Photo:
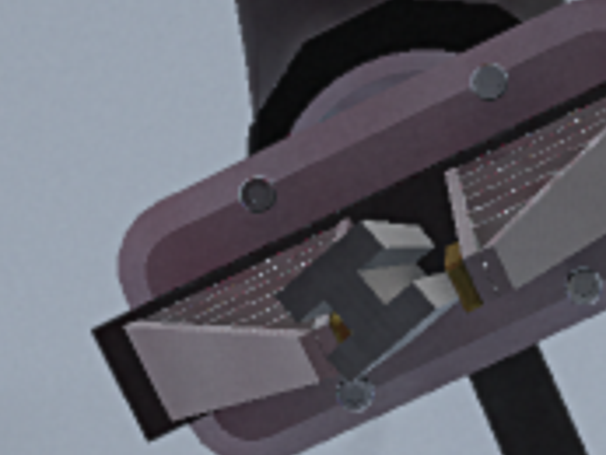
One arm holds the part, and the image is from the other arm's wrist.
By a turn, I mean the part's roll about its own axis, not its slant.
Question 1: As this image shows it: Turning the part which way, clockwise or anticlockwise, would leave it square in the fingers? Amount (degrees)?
Clockwise, 15°

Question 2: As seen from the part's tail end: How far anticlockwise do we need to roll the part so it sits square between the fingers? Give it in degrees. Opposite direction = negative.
15

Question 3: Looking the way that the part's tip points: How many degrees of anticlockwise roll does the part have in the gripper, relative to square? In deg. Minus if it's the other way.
-15

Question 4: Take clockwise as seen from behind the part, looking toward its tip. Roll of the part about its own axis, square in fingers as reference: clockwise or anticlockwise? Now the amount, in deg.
Clockwise, 15°
